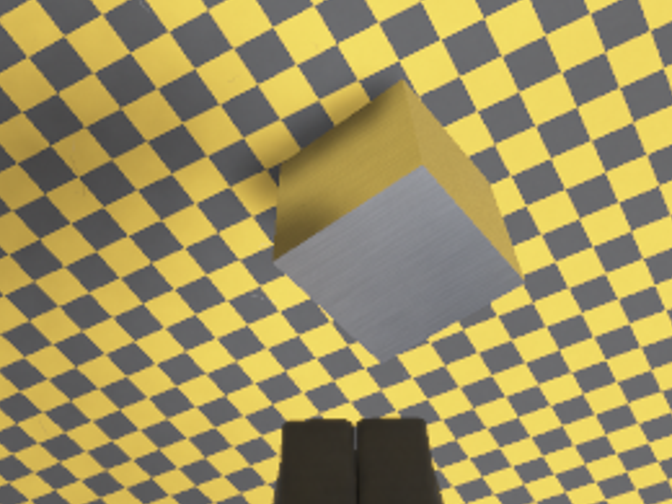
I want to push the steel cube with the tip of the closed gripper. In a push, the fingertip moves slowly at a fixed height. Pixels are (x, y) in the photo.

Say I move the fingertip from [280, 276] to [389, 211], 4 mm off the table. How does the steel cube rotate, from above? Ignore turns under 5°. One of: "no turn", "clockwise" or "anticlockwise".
anticlockwise
